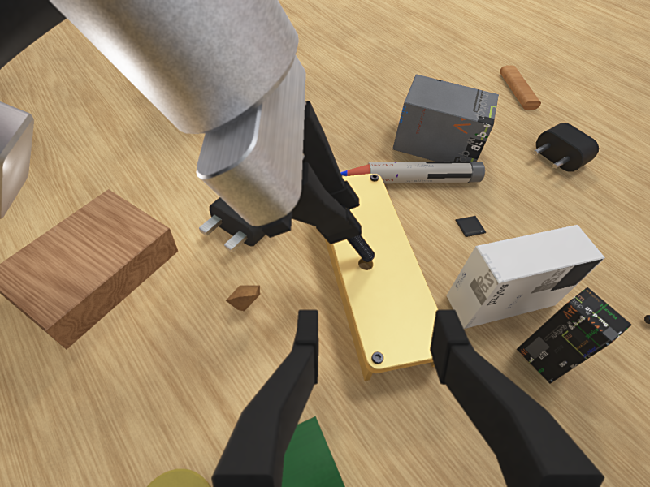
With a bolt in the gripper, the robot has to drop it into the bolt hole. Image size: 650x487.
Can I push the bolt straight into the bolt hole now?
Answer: No. Swing the bolt's back end 31° to the right and 9° away from the viewer, pivoting on its lower end. Shift the bolt 1 mm to the left and 3 mm toward the viewer. Then slide it straight in.
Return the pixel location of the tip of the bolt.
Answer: (369, 256)
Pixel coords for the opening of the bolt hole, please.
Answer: (365, 263)
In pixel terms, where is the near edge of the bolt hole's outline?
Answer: (364, 269)
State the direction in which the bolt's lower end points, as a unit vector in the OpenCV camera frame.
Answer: [0.47, 0.53, 0.70]
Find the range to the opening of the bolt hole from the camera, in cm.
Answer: 24.1 cm
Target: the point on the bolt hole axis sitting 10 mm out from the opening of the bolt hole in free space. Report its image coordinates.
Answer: (368, 253)
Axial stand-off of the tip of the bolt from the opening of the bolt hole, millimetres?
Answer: 3 mm
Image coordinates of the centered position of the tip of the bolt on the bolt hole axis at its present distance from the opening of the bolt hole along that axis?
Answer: (366, 260)
